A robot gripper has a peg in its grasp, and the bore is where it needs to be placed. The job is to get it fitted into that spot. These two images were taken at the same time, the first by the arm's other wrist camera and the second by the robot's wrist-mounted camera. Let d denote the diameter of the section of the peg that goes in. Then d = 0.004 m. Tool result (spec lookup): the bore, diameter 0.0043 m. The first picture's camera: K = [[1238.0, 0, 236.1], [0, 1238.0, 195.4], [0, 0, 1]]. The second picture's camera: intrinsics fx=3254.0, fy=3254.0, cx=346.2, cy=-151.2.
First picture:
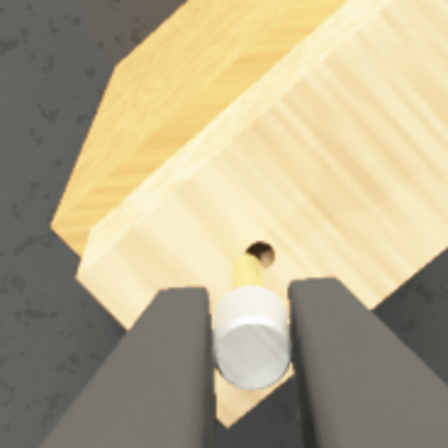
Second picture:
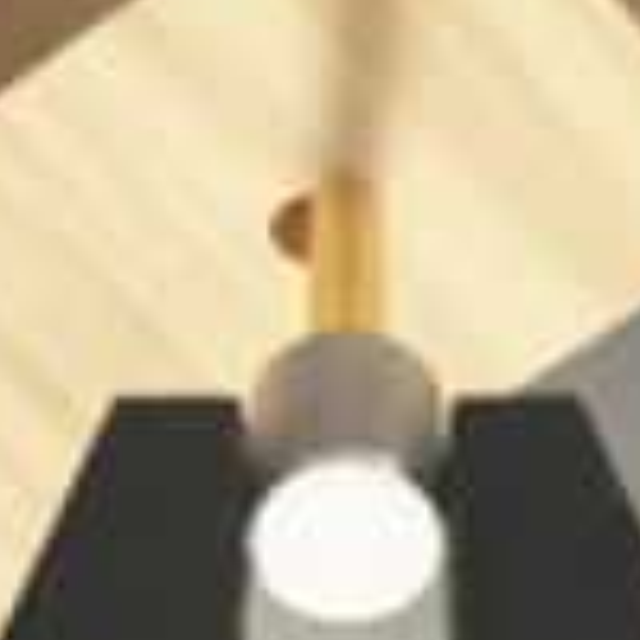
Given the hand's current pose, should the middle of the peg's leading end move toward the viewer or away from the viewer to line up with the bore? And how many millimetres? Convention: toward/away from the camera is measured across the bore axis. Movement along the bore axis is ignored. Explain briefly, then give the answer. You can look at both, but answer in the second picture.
The second picture: tip at (346, 206), bore at (310, 230)
The first picture: tip at (246, 268), bore at (260, 256)
Let g be the gap along the axis, d the offset away from the second picture's camera, and s the offset to the right in the second picture
s ≈ 1.9 mm
In the second picture it looks -1.2 mm out along the axis: 0.52 g + 0.86 d - 0.01 s = -1.2
In the first picture it looks 1.5 mm out along the axis: 0.34 g - 0.94 d - 0.04 s = 1.5
Solving: g = 0.3 mm, d = -1.6 mm
=> 1.6 mm away
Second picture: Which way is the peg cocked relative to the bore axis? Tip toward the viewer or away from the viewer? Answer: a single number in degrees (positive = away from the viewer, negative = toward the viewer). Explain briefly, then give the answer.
If it were straight, the peg would be seen about 31° from end-on
It's seen about 31° from end-on
Its back end leans 31 - 31 = 0°
=> 0
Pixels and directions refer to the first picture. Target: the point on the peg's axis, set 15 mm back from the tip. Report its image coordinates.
(249, 310)
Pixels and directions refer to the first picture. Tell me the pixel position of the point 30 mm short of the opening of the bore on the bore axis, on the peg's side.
(269, 345)
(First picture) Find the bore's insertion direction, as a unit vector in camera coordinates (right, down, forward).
[-0.02, -0.29, 0.96]
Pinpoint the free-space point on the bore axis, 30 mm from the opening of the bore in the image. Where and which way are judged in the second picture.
(303, 585)
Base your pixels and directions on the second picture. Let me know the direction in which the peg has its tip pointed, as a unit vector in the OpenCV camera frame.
[0.00, -0.41, 0.91]
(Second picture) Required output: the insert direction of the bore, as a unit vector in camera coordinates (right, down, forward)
[0.00, -0.41, 0.91]
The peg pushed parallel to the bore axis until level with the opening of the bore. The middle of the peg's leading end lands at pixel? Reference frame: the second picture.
(346, 203)
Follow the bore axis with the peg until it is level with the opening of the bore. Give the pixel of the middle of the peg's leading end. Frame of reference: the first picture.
(246, 267)
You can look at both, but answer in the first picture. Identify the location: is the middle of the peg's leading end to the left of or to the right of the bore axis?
left
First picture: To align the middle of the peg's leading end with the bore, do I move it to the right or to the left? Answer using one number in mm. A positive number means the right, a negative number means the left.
+1.9
